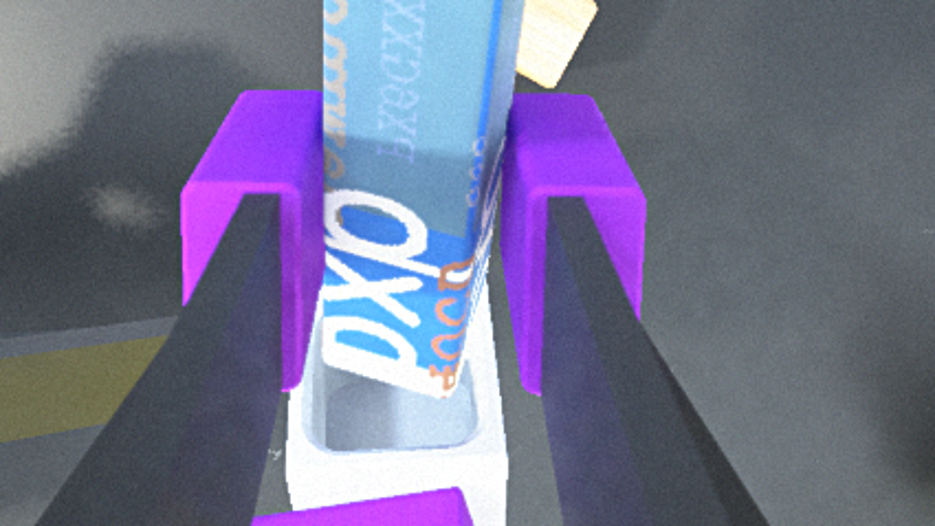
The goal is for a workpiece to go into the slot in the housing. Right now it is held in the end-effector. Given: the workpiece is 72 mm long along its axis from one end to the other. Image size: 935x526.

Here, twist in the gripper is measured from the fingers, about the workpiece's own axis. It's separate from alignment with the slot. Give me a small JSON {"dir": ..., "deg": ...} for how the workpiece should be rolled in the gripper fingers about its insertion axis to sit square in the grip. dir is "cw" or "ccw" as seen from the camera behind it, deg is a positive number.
{"dir": "ccw", "deg": 16}
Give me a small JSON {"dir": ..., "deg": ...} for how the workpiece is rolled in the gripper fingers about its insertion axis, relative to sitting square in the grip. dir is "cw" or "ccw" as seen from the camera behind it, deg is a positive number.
{"dir": "cw", "deg": 16}
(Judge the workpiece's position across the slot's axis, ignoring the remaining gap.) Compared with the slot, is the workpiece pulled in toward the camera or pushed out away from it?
Pulled in
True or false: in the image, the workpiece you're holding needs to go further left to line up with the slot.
True
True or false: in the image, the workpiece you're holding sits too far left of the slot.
False
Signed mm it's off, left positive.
-1.8 mm
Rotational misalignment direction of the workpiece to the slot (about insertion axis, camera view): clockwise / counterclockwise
clockwise
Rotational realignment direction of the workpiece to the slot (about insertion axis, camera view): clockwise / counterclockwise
counterclockwise
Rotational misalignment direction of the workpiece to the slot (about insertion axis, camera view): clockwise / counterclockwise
clockwise
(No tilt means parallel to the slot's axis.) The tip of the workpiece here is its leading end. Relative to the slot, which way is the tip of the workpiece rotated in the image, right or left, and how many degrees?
Left, 5 degrees
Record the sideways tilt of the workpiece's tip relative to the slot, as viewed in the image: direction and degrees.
Left, 5°
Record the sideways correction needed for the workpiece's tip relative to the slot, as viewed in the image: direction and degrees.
Right, 5°
